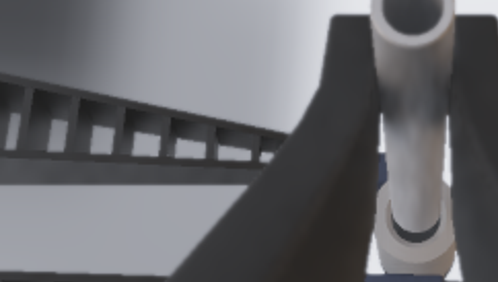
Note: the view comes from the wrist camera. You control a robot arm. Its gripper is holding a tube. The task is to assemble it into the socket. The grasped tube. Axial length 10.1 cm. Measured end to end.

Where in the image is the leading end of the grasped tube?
[416, 206]
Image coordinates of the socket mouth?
[416, 215]
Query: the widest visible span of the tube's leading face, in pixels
52
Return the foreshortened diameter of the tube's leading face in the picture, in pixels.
50
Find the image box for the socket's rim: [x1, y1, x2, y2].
[391, 189, 441, 241]
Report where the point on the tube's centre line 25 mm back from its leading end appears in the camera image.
[415, 173]
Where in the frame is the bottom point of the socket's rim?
[416, 242]
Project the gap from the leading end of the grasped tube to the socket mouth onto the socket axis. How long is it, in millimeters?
Can't tell exactly from nearly end-on: probably 2 to 26 mm. A side view would settle it.
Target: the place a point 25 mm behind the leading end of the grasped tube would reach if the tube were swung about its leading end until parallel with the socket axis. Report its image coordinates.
[415, 173]
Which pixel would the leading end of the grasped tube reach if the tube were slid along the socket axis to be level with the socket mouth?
[416, 214]
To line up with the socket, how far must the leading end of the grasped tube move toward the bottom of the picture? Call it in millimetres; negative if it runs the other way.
0
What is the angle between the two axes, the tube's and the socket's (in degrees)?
0
